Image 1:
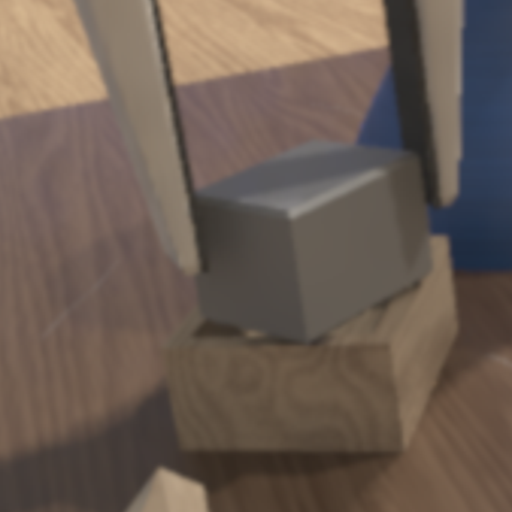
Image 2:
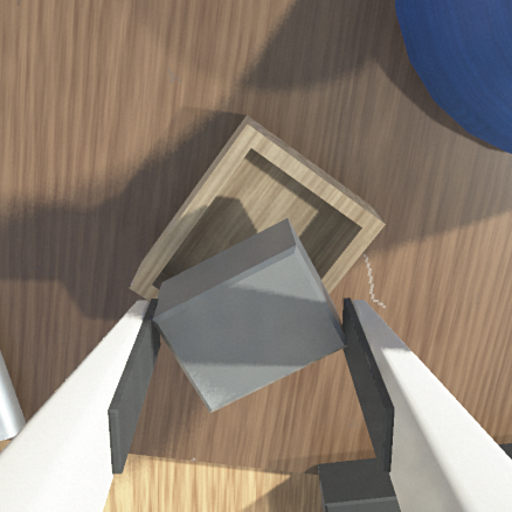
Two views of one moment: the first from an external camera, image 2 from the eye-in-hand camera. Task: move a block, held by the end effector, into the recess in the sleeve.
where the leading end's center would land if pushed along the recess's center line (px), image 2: (249, 290)
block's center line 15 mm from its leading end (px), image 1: (307, 210)
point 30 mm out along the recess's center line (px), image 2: (259, 310)
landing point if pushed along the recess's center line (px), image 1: (320, 305)
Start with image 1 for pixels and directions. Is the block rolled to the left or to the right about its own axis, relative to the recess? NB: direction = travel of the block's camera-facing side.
left
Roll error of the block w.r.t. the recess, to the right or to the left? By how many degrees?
26.1° left
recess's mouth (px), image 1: (312, 288)
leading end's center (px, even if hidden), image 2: (249, 292)
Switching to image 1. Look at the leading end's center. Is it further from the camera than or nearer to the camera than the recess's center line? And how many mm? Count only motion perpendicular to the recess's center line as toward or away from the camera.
8 mm nearer
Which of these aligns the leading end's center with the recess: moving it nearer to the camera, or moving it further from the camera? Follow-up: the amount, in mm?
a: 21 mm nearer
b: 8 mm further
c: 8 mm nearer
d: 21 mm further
b
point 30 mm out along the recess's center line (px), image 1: (285, 115)
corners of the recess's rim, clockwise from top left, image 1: (261, 249), (422, 243), (372, 334), (189, 337)
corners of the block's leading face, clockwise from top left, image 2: (168, 282), (285, 222), (328, 302), (215, 359)
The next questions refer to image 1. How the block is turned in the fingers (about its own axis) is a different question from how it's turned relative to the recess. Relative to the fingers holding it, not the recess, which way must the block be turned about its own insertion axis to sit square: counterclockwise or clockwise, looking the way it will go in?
Clockwise
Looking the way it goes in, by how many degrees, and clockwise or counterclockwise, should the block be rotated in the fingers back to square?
It should be rotated 27.8° clockwise back to square.
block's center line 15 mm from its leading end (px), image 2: (250, 320)
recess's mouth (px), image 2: (256, 256)
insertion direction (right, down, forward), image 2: [-0.02, -0.27, 0.96]
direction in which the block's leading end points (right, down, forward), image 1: [0.12, 0.93, 0.35]
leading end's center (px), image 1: (319, 298)
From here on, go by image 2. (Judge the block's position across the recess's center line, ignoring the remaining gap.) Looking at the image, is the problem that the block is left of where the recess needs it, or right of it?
It's left of it.
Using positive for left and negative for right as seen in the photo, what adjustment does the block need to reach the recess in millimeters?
-2 mm
